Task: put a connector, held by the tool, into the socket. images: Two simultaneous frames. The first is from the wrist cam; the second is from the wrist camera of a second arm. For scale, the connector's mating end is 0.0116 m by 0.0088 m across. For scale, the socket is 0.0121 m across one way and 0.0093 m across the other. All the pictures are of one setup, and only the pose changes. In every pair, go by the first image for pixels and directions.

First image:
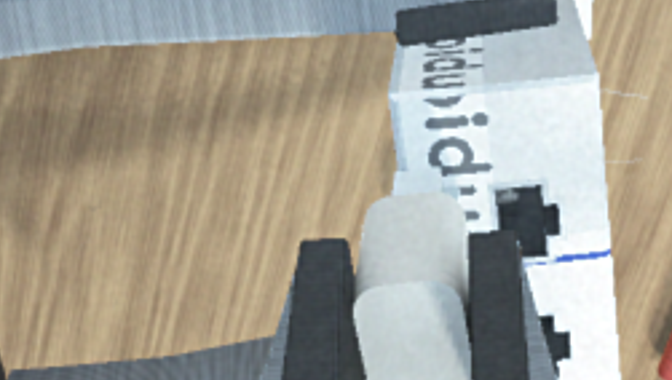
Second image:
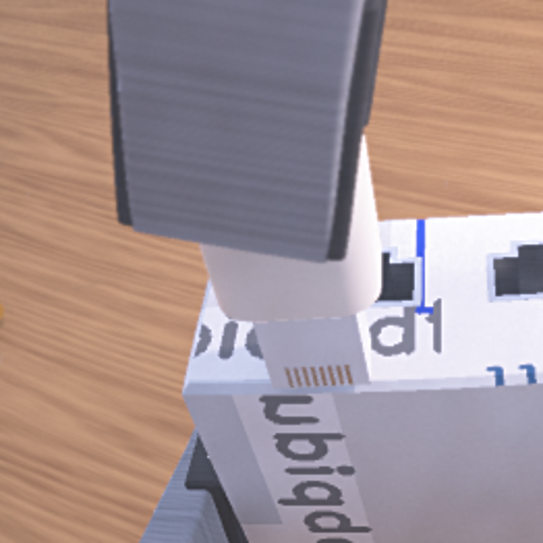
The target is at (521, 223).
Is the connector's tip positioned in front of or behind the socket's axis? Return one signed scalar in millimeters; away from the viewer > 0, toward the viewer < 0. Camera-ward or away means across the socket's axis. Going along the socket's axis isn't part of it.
-3.4

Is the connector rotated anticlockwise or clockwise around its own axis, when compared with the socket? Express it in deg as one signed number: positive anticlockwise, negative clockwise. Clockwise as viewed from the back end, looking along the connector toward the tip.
+2
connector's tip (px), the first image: (423, 204)
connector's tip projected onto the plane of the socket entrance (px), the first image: (423, 203)

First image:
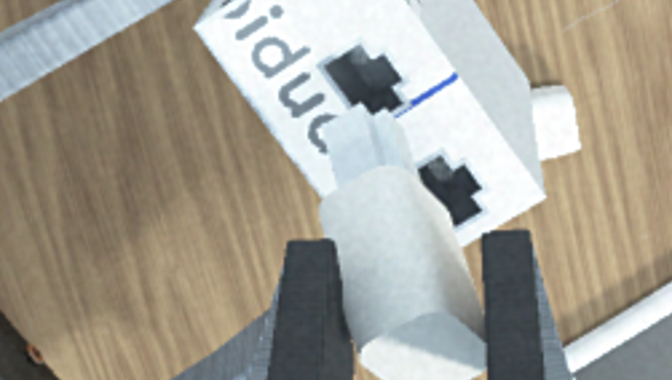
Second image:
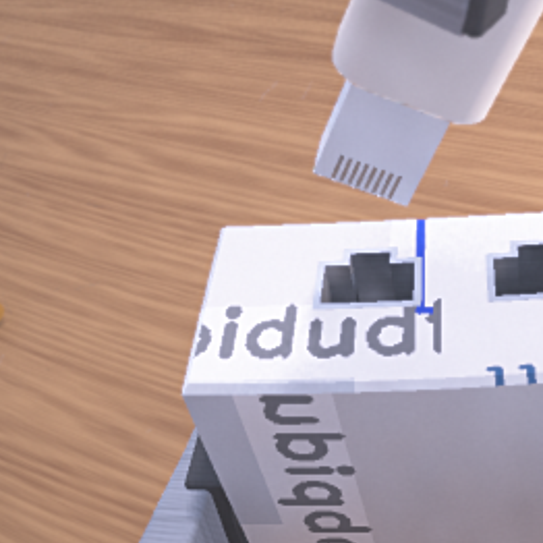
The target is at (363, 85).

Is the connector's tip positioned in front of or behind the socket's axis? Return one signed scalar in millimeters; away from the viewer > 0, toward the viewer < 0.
+0.9

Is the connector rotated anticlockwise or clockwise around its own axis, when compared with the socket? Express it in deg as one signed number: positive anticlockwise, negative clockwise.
-2
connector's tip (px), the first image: (362, 135)
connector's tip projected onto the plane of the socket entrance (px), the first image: (370, 92)
